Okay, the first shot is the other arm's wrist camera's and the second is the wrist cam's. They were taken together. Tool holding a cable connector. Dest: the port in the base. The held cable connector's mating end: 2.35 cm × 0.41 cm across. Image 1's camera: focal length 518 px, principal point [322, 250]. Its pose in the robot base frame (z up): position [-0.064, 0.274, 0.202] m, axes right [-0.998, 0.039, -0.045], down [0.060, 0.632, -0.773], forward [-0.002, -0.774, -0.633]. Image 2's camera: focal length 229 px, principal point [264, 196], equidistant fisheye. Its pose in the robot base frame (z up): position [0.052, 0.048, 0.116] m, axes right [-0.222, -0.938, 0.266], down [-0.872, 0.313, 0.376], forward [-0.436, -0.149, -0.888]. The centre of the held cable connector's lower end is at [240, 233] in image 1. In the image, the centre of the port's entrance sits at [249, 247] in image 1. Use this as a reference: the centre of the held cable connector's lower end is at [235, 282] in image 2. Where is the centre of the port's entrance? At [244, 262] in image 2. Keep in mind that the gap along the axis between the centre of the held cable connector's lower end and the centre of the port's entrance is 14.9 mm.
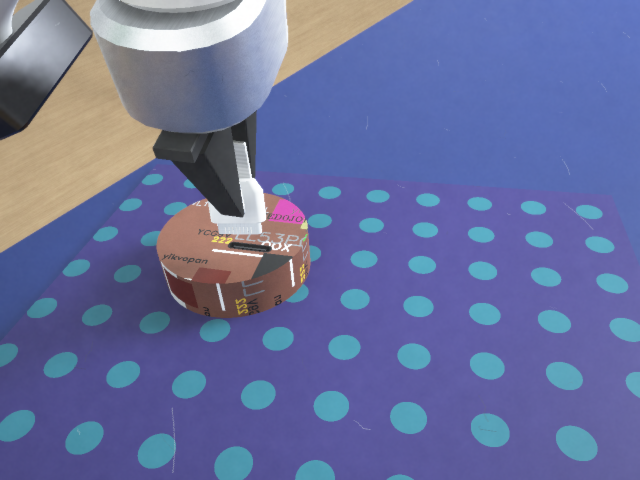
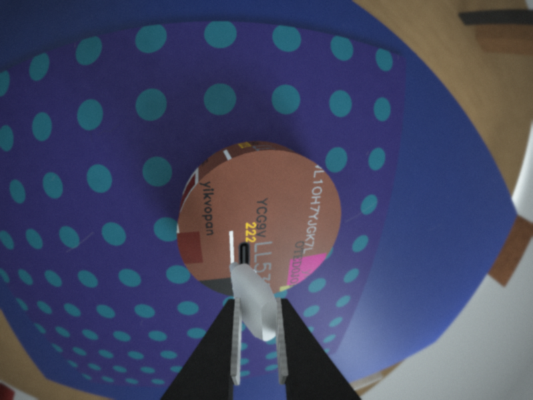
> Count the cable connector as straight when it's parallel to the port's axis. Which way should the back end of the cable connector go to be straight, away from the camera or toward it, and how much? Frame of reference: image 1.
Toward the camera, 17 degrees.
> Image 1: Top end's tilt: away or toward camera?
away
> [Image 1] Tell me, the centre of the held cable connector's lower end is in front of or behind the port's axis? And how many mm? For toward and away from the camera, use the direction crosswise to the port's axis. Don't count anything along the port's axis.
in front, 6.1 mm
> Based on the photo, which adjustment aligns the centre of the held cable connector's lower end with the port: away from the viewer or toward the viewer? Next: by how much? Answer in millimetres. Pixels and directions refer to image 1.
away, 6.1 mm
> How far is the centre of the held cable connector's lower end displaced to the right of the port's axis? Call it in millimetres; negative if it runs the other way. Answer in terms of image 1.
-3.5
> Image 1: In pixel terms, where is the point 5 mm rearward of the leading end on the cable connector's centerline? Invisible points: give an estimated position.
[239, 223]
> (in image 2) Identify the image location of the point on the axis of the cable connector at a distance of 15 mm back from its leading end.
[251, 302]
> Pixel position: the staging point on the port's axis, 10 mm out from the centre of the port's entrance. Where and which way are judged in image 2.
[248, 274]
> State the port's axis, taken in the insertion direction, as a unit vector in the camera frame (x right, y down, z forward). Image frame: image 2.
[-0.27, -0.38, 0.89]
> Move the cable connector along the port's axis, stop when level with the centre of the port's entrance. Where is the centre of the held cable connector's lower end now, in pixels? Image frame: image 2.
[230, 262]
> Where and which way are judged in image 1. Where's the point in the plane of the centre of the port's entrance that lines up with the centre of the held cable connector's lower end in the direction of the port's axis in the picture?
[244, 255]
